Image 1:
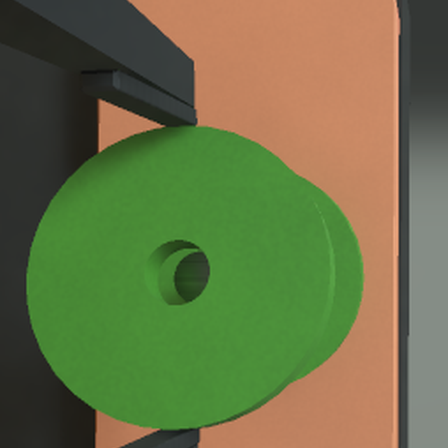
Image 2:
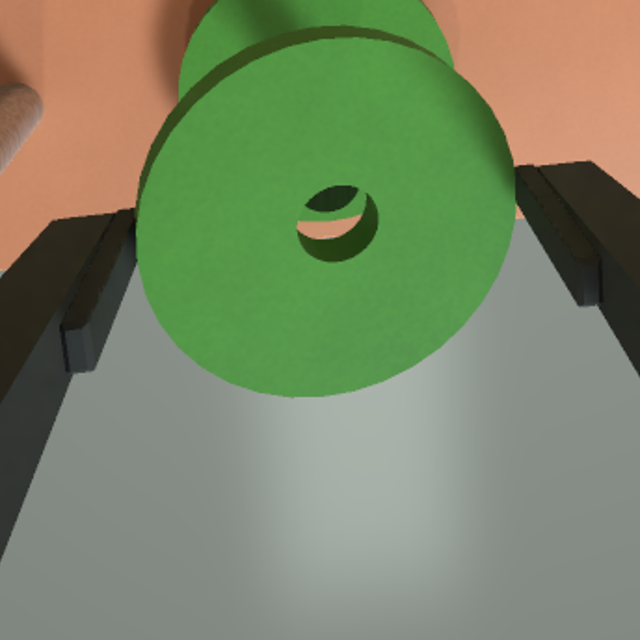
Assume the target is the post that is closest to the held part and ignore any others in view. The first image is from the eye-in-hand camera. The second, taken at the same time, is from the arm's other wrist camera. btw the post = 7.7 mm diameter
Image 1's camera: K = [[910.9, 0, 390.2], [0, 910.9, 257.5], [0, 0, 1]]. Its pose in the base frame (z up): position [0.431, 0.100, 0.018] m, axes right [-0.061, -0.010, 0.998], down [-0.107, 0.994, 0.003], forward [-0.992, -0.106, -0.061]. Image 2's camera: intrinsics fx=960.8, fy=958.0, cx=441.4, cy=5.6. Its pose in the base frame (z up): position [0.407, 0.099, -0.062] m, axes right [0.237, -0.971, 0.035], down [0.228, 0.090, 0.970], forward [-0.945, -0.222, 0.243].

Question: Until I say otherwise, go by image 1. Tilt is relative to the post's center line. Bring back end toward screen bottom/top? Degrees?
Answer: Toward screen bottom, 10°
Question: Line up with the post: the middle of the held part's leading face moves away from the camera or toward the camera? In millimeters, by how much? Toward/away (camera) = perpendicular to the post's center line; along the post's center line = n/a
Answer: 0.1 mm toward
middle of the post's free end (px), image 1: (200,278)
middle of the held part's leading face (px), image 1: (188,279)
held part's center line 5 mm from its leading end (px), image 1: (177,273)
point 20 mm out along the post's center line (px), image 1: (155,280)
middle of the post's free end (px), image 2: (326,181)
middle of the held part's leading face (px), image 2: (327,202)
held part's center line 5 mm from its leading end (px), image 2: (337,222)
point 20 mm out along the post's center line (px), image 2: (332,268)
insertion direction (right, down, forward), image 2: [-0.15, -0.24, 0.96]
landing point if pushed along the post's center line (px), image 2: (326,180)
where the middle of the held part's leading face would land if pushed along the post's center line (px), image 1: (200,279)
